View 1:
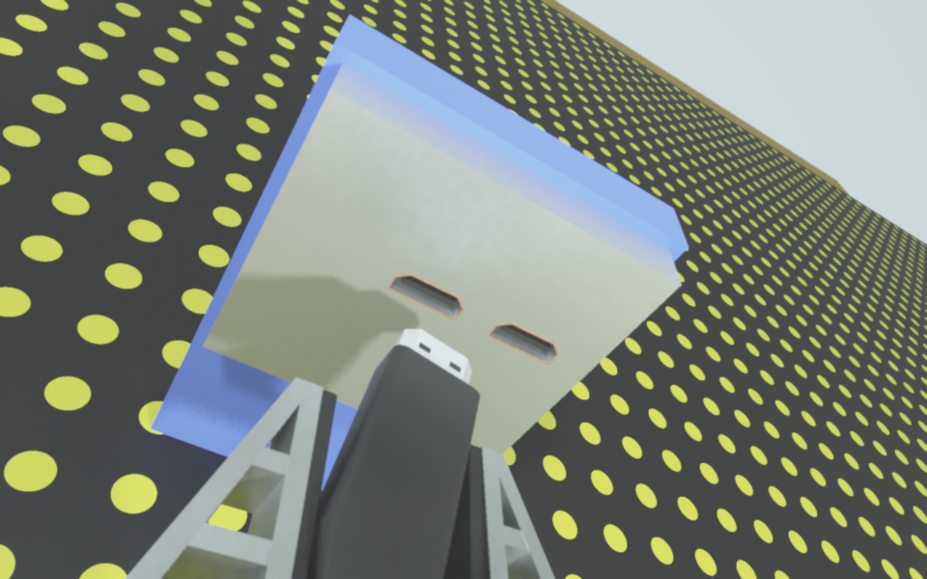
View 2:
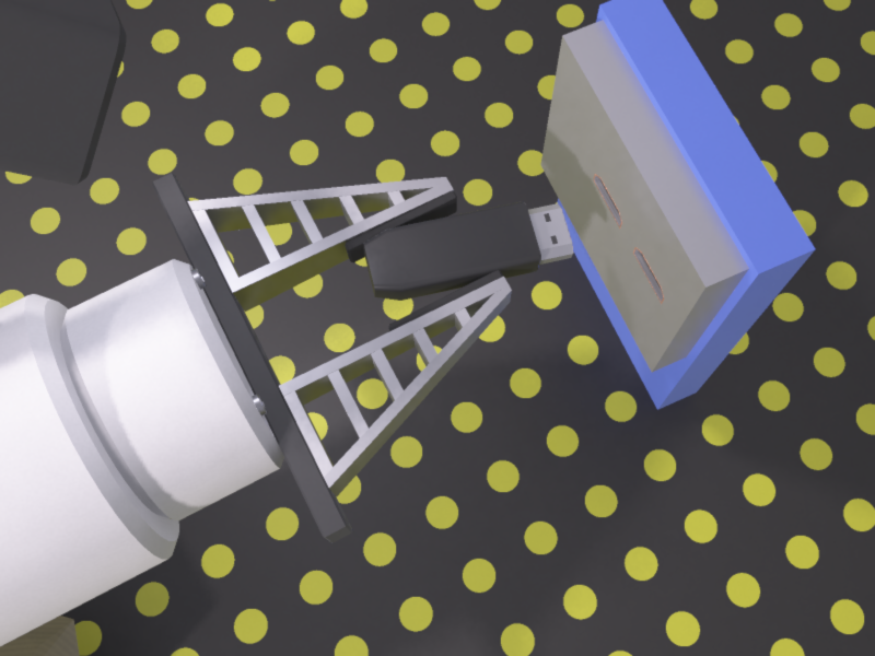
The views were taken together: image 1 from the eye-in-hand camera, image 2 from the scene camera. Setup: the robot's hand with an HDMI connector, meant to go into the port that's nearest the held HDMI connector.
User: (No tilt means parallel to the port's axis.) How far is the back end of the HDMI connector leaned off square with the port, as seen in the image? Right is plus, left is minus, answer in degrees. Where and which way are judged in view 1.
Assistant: -8°
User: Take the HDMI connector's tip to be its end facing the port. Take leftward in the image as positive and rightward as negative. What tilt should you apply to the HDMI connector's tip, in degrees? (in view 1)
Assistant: 8°
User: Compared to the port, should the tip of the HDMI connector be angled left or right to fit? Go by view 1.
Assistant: Left.
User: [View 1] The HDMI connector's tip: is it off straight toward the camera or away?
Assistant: Away, by 7°.
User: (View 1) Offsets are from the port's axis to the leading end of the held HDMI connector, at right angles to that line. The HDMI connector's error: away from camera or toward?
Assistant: Away from the camera.
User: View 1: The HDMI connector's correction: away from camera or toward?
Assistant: Toward the camera.
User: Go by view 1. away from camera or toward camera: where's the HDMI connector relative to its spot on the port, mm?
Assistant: away from camera, 1.2 mm
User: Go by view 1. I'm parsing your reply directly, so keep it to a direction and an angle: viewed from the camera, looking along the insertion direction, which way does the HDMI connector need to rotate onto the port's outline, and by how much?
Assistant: counterclockwise 2°
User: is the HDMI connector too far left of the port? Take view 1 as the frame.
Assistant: no
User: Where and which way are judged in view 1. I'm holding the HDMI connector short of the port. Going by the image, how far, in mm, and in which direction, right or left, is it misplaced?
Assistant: 2.8 mm, right
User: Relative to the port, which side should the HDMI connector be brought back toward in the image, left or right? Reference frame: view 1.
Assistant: Left
